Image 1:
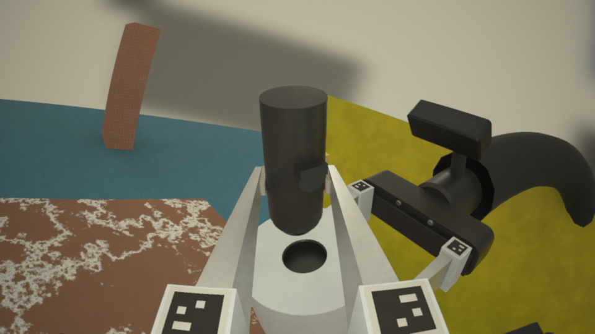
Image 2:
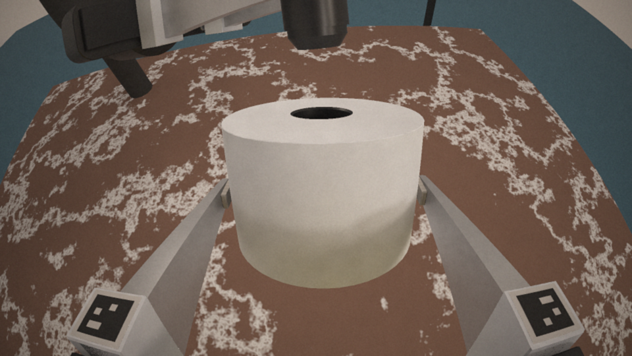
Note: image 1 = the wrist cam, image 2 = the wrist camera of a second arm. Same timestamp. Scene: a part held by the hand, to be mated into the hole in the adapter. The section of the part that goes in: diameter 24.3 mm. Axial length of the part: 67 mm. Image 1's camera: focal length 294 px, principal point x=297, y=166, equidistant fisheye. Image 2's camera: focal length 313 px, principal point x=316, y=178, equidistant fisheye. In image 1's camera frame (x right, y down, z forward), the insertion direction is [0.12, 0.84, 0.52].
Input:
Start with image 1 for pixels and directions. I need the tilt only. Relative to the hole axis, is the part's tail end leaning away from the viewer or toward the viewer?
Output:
toward
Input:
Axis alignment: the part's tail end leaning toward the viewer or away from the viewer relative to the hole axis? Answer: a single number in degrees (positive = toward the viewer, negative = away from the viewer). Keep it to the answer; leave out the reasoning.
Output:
+2
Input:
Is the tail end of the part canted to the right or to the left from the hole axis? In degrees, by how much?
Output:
right, 6 deg
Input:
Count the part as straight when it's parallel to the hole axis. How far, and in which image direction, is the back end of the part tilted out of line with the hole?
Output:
6° to the right
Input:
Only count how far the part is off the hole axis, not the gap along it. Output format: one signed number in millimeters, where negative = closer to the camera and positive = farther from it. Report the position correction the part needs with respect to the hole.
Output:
1
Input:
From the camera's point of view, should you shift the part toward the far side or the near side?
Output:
The far side
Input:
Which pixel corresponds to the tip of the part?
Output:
x=296, y=223
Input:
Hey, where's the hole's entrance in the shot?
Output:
x=304, y=255
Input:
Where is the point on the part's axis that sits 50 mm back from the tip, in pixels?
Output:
x=294, y=135
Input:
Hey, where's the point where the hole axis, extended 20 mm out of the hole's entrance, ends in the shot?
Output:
x=300, y=231
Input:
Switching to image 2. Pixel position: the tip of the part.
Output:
x=318, y=47
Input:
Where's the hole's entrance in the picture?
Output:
x=321, y=112
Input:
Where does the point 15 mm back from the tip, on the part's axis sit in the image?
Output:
x=314, y=11
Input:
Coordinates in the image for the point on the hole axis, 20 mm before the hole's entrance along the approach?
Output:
x=320, y=64
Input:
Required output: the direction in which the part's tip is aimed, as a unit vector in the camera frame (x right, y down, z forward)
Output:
[0.11, 0.88, 0.46]
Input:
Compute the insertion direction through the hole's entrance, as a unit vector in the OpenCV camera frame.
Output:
[0.03, 0.92, 0.40]
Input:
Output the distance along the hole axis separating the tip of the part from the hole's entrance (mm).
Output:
27 mm
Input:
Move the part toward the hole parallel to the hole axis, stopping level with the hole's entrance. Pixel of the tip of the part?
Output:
x=320, y=111
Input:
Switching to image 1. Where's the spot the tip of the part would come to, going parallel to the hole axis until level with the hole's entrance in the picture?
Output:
x=301, y=257
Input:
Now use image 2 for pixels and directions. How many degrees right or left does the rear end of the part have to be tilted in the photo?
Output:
5° right.
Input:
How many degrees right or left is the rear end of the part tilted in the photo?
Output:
5° left.
